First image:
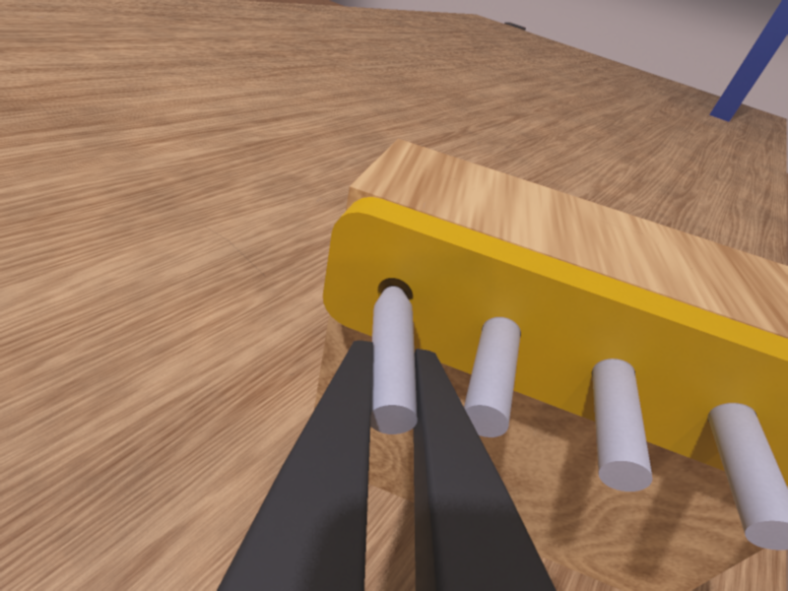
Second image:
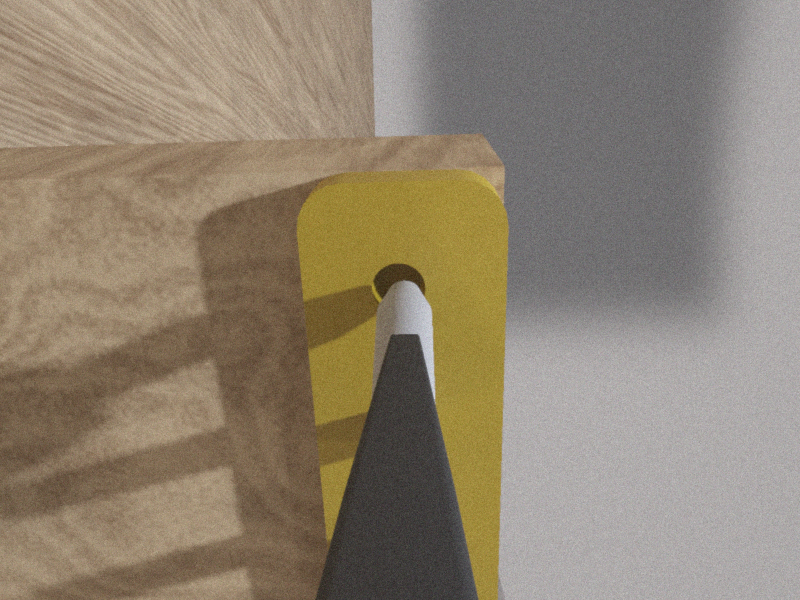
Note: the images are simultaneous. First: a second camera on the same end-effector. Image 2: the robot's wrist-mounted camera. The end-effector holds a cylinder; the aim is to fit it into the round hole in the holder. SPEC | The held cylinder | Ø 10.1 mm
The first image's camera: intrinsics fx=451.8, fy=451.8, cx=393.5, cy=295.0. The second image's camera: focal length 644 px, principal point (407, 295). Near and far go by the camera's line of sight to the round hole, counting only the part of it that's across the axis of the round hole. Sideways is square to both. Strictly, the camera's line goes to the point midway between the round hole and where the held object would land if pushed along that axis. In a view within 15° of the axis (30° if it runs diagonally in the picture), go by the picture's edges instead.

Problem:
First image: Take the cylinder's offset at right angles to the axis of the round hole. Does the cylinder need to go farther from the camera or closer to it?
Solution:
Farther from the camera, by 1.1 mm.
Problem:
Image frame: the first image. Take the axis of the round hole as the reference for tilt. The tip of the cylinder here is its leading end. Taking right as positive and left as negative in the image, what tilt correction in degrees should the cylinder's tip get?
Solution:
17.3°
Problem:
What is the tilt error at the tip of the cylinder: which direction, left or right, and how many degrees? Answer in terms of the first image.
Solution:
Left, 17.3°
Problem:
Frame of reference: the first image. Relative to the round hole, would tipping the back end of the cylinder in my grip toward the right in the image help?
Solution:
No
